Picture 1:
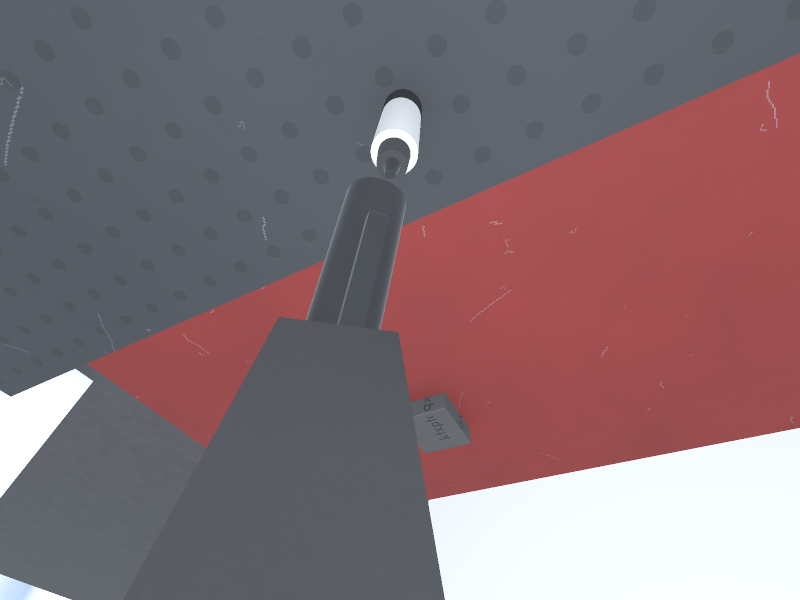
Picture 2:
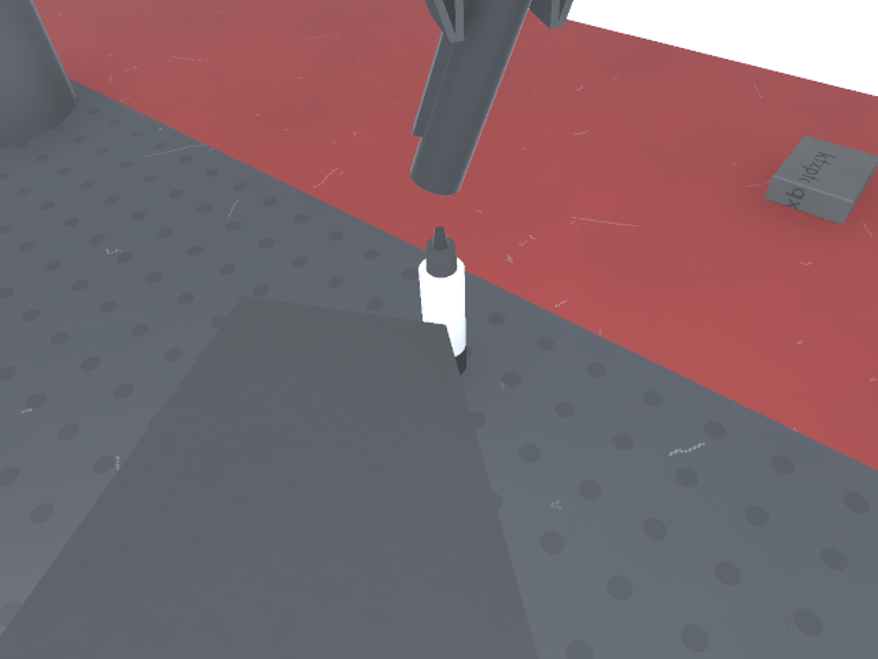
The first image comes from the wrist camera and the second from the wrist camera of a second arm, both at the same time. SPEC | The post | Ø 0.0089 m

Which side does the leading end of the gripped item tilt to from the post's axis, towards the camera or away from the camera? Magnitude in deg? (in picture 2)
Towards, 2°
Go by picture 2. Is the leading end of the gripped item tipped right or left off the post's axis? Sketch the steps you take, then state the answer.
Leading end at (434, 180)
30 mm back along its center line: (475, 63)
If it were straight, that would be at (428, 60)
The difference has a component of 46.7 px right
At about 4.68 px/mm, that's 46.7 / 4.68 = 10.0 mm
Its back end leans asin(10.0 / 30) = 19° that way, so its leading end points left
Answer: Left
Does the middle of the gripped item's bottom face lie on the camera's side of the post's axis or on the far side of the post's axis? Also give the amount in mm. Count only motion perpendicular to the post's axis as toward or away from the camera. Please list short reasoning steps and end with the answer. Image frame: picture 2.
Picture 2: leading end at (434, 180), post at (439, 229)
Picture 1: leading end at (376, 199), post at (390, 173)
Let g be the gap along the axis, d the offset away from picture 2's camera, and s the offset to the right in picture 2
s ≈ -0.6 mm
In picture 2 it looks 12.0 mm out along the axis: 0.79 g + 0.62 d = 12.0
In picture 1 it looks -1.8 mm across the axis (right is positive): 0.98 d - 0.18 s = -1.8
Solving: g = 16.7 mm, d = -1.9 mm
Answer: Camera's side, 1.9 mm
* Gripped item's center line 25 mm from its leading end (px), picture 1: (350, 297)
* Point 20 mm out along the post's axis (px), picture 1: (382, 212)
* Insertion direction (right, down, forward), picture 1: [0.06, -0.63, 0.78]
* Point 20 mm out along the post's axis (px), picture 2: (436, 164)
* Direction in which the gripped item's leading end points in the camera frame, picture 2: [-0.29, 0.68, 0.67]
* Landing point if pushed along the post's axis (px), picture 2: (437, 234)
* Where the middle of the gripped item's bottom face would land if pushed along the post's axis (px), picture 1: (383, 168)
